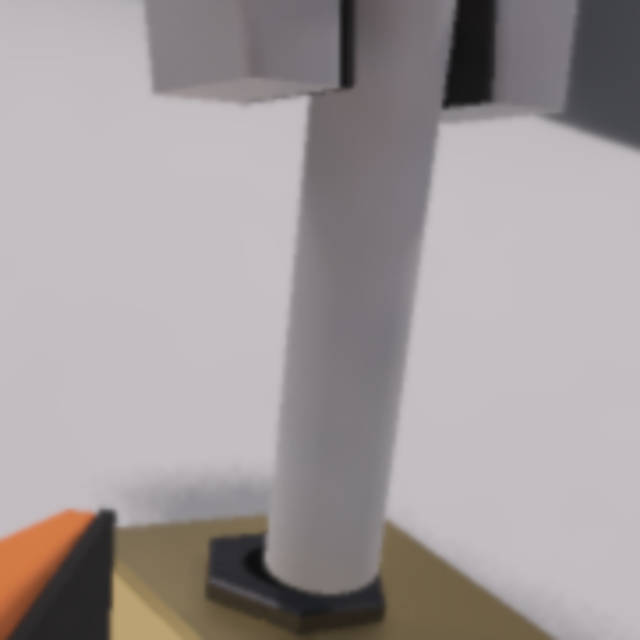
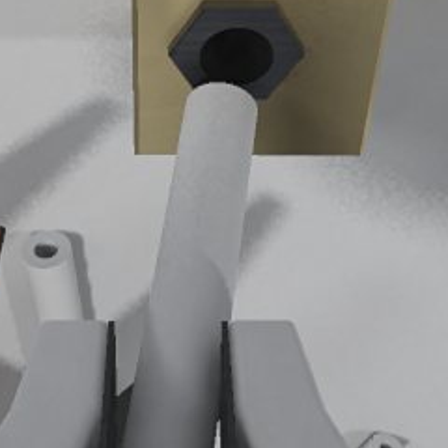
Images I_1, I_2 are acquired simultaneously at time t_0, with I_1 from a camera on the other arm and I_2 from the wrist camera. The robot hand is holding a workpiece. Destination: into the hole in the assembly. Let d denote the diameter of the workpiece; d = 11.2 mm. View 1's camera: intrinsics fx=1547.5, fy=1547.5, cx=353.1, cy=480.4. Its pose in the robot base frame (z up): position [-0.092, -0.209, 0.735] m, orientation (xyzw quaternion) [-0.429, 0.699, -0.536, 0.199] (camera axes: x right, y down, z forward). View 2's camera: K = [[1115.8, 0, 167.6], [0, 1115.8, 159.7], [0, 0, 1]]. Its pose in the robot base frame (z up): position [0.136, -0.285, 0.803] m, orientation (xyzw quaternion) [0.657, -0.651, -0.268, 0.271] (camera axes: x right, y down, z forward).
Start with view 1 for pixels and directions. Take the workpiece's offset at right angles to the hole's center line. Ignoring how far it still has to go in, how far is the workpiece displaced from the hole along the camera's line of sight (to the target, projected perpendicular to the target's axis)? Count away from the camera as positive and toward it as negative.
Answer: -6.8 mm
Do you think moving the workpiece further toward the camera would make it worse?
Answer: Yes
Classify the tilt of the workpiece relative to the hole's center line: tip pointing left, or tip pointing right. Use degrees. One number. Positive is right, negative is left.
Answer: +4
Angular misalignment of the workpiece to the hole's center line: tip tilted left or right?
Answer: Right
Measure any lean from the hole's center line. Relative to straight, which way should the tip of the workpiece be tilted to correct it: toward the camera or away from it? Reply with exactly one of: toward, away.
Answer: toward
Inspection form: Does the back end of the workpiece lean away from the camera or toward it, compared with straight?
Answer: The back end leans 9° toward the camera.
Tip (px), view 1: (322, 561)
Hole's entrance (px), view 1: (296, 568)
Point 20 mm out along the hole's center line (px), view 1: (330, 387)
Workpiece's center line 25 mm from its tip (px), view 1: (348, 331)
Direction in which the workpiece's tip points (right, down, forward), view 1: [-0.11, 0.87, 0.49]
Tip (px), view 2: (221, 108)
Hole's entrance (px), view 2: (236, 57)
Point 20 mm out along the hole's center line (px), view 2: (242, 147)
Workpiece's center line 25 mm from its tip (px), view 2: (201, 236)
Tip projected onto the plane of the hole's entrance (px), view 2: (220, 90)
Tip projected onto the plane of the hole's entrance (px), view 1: (314, 599)
